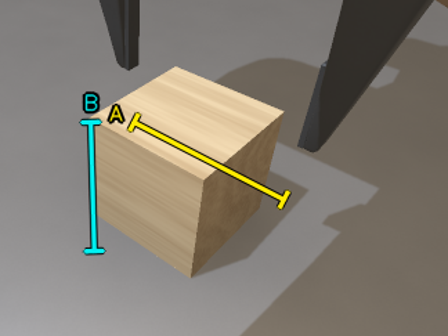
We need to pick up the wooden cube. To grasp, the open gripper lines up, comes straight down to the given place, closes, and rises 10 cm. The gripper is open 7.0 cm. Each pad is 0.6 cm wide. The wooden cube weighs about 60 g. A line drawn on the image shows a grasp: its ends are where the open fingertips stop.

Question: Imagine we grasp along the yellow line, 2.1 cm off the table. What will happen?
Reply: It's held firmly, and lifts cleanly.
